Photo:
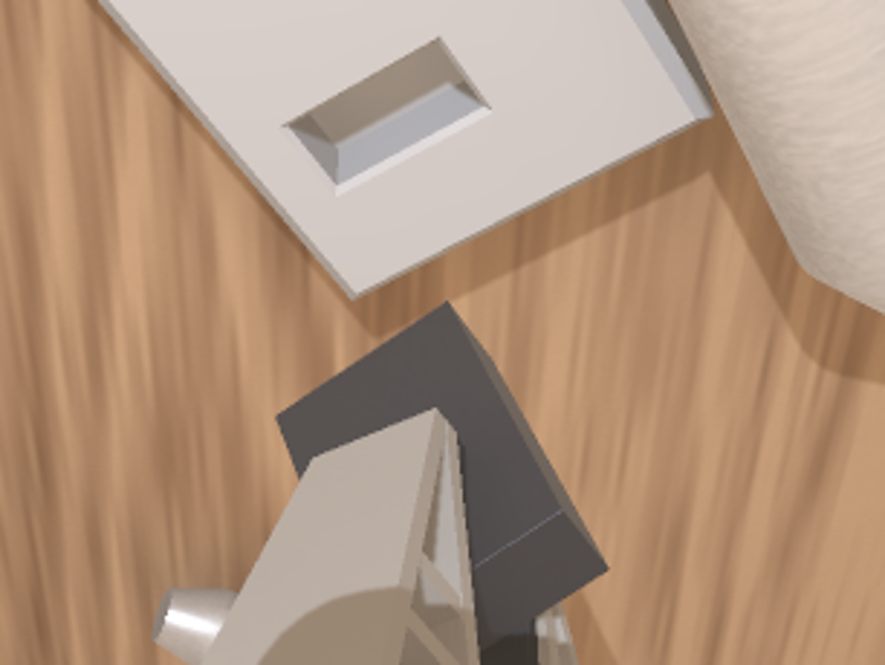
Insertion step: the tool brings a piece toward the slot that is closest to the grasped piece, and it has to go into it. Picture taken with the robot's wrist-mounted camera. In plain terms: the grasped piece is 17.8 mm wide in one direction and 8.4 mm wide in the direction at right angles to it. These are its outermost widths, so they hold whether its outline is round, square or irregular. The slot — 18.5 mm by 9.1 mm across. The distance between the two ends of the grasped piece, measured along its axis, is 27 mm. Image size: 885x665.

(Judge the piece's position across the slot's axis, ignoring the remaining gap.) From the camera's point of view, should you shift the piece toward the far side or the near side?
The near side
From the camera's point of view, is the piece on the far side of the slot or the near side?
The far side
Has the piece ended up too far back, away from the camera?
Yes
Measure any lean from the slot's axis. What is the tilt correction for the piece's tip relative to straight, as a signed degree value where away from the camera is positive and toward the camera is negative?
-3.0°
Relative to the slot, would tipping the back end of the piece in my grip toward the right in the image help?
No
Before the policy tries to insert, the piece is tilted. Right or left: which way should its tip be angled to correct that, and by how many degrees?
Right, 16.5 degrees
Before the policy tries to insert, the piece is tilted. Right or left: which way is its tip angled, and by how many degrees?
Left, 16.5 degrees
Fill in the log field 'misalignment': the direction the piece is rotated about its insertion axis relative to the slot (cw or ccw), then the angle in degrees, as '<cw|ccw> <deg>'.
cw 2.8
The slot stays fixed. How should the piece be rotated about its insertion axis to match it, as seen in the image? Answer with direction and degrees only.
counterclockwise 2.8 degrees
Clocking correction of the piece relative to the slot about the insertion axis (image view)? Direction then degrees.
CCW 2.8 deg
